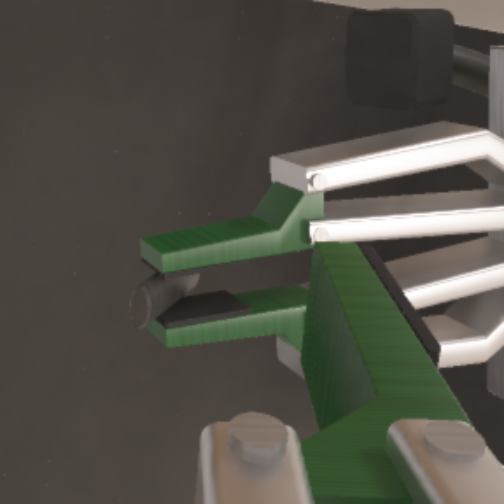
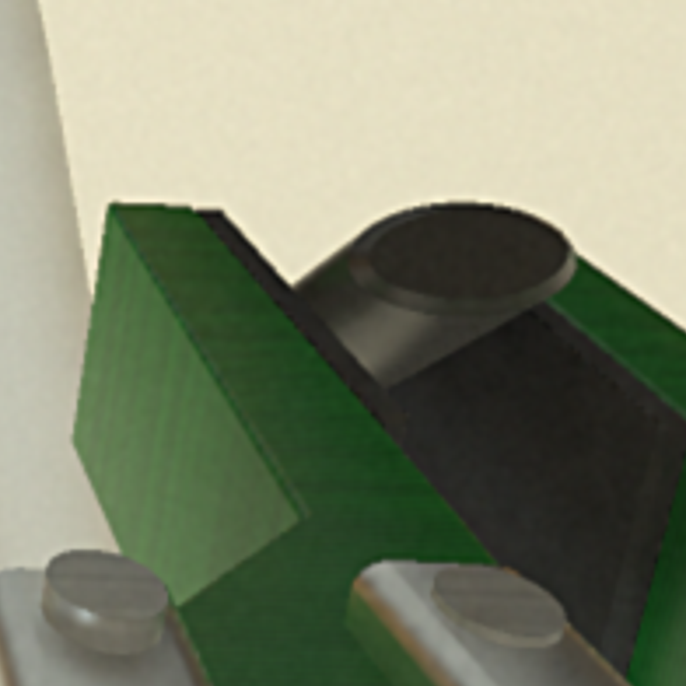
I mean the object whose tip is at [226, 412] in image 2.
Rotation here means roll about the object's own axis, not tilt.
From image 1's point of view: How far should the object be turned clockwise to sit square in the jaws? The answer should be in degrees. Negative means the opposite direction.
-8
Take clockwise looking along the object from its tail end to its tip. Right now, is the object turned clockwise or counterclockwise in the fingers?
counterclockwise
